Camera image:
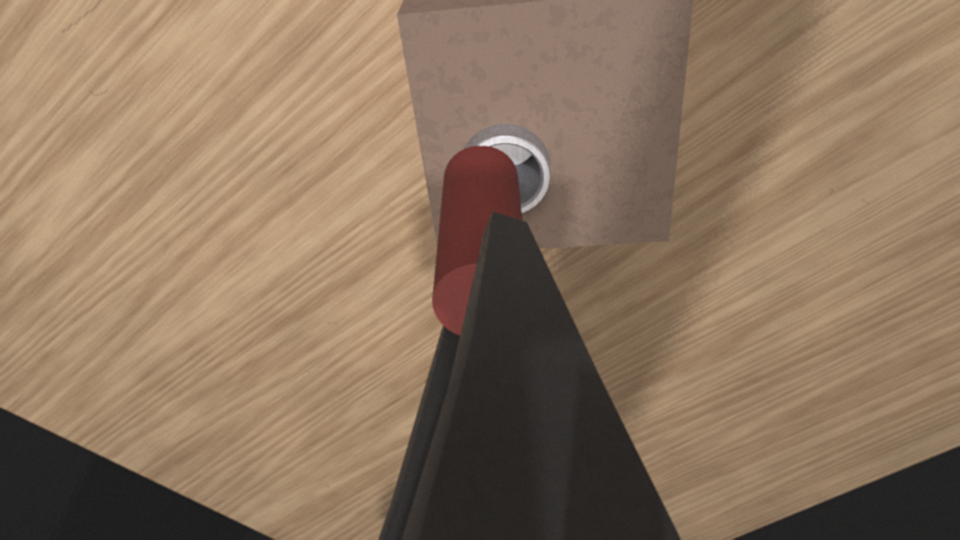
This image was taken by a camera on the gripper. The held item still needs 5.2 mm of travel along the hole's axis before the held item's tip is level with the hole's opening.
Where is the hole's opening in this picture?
[504, 178]
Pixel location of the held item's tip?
[480, 179]
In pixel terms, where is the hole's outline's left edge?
[468, 177]
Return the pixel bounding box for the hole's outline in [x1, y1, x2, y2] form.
[468, 145, 541, 209]
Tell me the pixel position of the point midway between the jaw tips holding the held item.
[483, 269]
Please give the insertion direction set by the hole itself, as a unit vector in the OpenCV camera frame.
[0.04, -0.62, 0.79]
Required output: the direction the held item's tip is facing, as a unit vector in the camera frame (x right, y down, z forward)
[0.00, -0.60, 0.80]
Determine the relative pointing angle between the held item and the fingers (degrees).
0
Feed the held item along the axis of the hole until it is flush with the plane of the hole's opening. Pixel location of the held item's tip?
[481, 170]
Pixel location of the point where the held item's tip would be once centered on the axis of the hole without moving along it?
[504, 187]
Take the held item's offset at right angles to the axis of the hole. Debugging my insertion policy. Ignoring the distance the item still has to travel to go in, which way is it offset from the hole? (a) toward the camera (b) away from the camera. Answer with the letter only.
a
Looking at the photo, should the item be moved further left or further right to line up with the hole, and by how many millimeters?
Further right, 7 mm
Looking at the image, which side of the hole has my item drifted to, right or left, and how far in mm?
Left, 7 mm
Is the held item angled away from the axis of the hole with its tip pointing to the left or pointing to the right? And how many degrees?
2 deg left
